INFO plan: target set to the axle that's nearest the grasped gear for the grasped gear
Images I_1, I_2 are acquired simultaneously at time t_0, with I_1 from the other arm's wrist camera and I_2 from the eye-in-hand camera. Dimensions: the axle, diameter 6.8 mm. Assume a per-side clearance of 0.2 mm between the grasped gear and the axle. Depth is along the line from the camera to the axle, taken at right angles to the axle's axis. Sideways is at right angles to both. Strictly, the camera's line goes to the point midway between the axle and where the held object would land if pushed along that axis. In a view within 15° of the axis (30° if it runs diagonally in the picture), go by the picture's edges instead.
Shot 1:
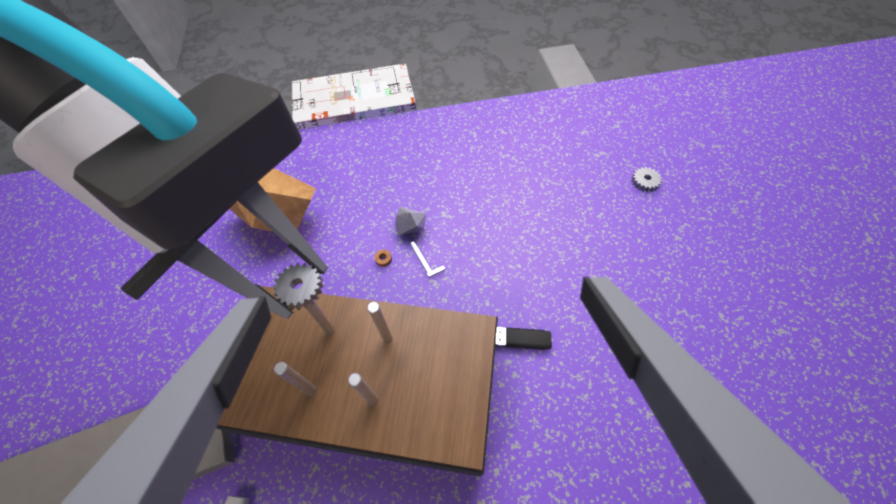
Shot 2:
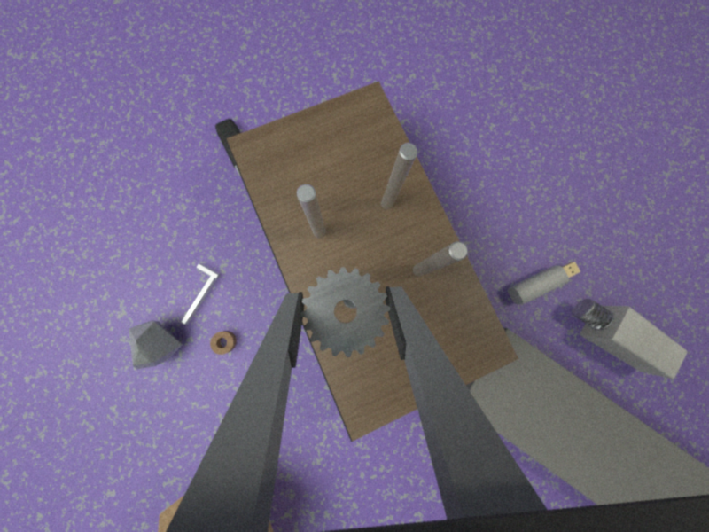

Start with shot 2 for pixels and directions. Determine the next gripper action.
Shift the grasped gear 2.5 mm to the right and 4.3 mm toward the top of the picture. Then guide it straight on.
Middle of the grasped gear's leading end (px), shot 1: (300, 288)
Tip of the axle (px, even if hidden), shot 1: (304, 298)
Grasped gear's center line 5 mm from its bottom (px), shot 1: (297, 285)
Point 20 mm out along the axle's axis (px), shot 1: (293, 282)
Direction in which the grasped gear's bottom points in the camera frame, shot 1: [0.04, 0.51, 0.86]
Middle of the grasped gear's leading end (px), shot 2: (345, 311)
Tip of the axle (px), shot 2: (352, 298)
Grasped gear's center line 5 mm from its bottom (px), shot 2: (345, 311)
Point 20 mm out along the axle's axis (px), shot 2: (354, 296)
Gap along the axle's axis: 3.3 mm
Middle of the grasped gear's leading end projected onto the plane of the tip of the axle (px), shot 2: (345, 310)
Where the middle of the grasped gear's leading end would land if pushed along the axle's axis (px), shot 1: (302, 291)

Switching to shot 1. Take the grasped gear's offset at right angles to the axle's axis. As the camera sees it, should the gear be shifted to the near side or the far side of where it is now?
the near side

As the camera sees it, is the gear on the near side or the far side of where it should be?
the far side
